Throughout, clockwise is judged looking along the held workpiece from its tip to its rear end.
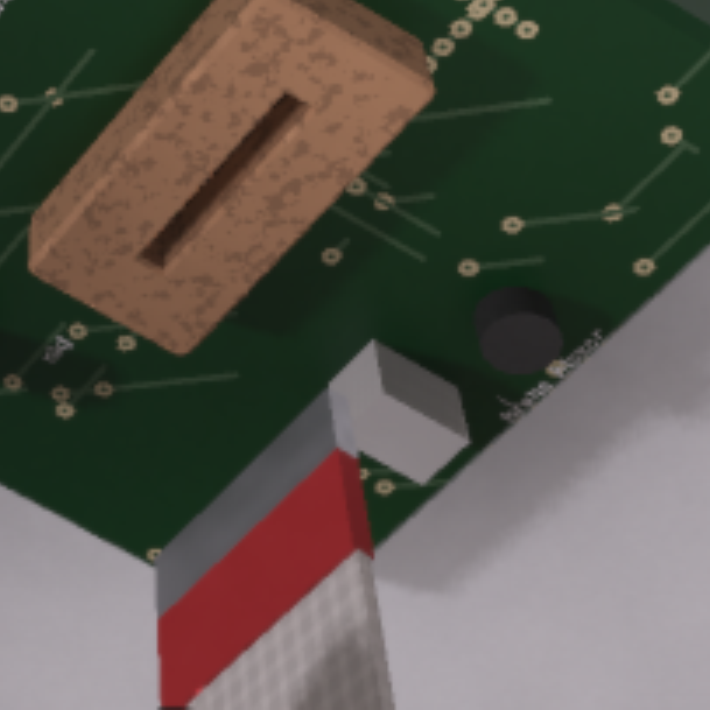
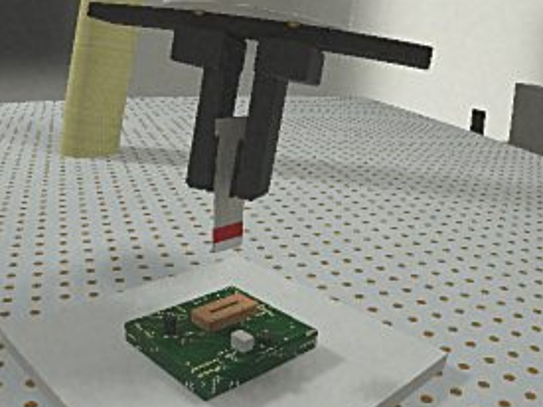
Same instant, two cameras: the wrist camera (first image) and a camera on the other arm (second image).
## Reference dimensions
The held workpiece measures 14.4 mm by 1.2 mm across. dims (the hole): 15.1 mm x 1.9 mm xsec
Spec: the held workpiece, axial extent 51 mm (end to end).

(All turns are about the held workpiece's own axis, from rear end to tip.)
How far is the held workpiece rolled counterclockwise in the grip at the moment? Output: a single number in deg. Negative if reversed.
29.7
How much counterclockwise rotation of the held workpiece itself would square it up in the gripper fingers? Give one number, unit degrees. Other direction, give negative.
-29.7
